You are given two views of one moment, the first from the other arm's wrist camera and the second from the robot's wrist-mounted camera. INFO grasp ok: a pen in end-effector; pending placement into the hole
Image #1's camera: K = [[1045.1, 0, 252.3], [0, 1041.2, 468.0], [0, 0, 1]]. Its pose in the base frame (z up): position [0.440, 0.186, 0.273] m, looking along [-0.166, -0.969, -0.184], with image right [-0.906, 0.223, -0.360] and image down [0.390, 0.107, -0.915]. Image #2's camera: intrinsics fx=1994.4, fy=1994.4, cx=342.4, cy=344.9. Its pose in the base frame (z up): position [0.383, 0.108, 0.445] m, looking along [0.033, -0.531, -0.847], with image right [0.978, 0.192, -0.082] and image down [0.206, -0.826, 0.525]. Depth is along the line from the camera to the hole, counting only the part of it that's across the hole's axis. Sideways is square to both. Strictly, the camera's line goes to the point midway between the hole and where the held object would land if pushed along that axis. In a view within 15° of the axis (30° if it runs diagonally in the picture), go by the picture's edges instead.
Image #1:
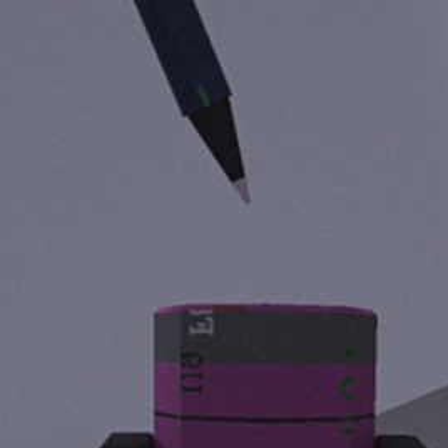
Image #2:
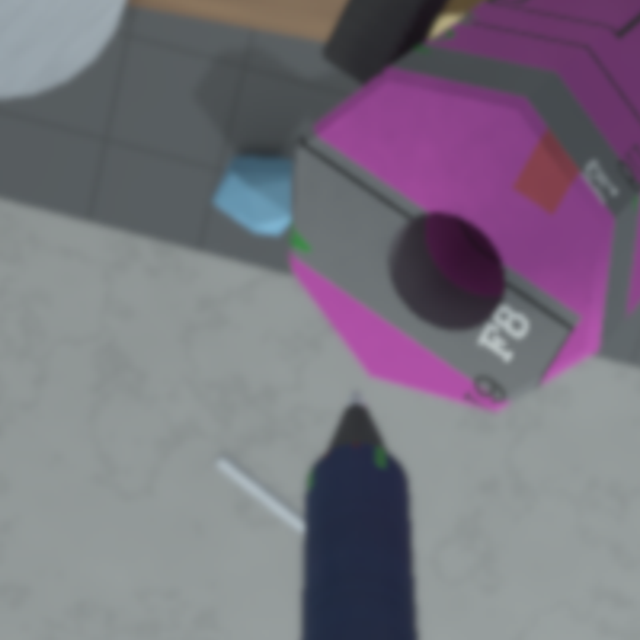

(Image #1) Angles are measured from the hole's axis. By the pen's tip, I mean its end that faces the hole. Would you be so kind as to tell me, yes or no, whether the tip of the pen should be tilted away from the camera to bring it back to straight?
No
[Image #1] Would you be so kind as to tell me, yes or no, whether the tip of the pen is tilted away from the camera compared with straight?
Yes
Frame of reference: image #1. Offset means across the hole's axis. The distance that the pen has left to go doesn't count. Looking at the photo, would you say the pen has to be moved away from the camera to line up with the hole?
No
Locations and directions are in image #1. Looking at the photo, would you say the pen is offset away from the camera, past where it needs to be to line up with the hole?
Yes
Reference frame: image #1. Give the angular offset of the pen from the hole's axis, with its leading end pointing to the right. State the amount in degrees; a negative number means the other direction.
24
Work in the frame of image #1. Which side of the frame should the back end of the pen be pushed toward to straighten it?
Right
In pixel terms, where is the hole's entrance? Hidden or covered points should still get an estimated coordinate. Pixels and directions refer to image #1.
(255, 309)
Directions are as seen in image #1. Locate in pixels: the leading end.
(248, 203)
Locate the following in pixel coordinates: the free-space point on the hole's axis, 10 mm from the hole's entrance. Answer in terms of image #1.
(255, 251)
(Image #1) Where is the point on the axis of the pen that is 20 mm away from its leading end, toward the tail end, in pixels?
(202, 94)
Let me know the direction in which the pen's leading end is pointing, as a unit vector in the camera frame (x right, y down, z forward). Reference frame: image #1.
[0.39, 0.87, 0.29]
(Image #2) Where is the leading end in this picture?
(356, 394)
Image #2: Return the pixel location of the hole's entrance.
(446, 272)
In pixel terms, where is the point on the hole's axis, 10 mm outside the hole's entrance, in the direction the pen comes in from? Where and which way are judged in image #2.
(405, 310)
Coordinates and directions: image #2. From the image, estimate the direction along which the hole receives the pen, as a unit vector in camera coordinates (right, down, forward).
[0.45, -0.41, 0.80]
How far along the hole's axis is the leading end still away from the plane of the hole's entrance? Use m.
0.0190 m
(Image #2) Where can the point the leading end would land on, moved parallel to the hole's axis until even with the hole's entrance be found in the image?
(435, 317)
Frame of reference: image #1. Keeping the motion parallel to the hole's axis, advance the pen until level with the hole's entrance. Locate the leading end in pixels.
(247, 310)
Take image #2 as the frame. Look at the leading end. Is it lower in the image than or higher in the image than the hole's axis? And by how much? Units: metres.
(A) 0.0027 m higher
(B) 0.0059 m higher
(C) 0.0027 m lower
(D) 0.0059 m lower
C
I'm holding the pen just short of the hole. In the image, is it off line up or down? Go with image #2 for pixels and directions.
down
